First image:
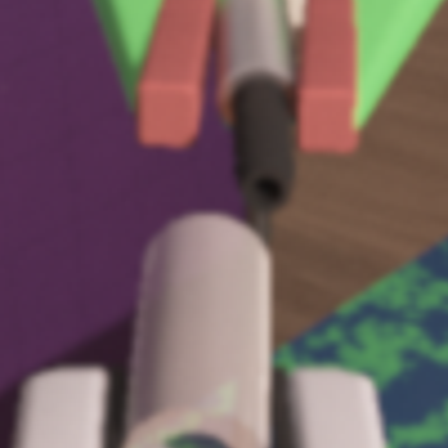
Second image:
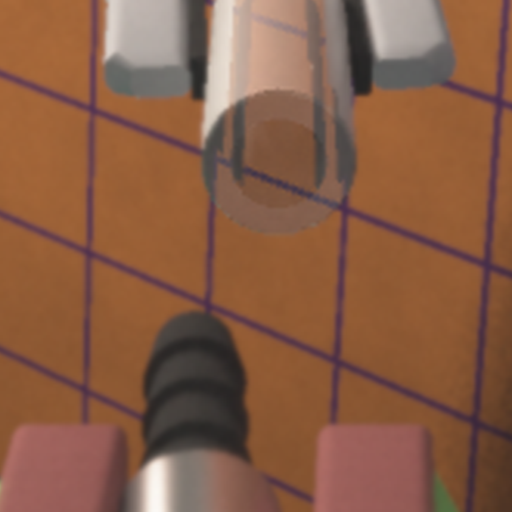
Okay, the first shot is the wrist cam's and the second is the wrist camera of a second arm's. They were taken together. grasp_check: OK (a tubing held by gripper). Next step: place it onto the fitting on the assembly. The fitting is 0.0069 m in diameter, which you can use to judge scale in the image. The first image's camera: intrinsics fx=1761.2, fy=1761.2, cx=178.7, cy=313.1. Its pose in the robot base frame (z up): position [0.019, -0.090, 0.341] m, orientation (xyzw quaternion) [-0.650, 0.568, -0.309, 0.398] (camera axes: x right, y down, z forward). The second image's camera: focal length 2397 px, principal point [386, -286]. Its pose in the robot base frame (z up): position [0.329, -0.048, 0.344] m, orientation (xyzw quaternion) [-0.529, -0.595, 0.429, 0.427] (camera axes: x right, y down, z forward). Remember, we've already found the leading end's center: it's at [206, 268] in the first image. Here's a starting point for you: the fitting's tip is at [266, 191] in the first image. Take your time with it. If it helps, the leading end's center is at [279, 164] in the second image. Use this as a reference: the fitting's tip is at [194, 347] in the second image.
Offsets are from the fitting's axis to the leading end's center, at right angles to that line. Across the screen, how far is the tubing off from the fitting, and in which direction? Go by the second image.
6.8 mm to the right

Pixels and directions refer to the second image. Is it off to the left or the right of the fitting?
right

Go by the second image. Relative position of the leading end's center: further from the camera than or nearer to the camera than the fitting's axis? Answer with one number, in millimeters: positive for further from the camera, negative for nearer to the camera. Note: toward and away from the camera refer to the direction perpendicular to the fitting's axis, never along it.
-3.1

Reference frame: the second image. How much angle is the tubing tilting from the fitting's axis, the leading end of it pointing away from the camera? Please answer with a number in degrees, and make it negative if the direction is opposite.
0

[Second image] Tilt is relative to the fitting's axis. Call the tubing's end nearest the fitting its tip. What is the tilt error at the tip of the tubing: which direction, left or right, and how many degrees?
Left, 3°

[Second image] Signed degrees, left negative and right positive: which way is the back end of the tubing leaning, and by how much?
+3°
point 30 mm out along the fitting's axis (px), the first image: [280, 346]
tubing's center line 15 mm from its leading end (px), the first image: [201, 355]
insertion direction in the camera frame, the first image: [0.00, -0.53, 0.85]
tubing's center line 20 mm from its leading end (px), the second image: [279, 67]
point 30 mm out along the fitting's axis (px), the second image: [190, 165]
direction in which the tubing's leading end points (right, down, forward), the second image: [0.04, 0.22, -0.97]
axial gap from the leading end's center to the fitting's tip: 21.8 mm
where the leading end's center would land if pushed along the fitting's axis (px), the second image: [293, 296]
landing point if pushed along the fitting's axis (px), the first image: [204, 162]
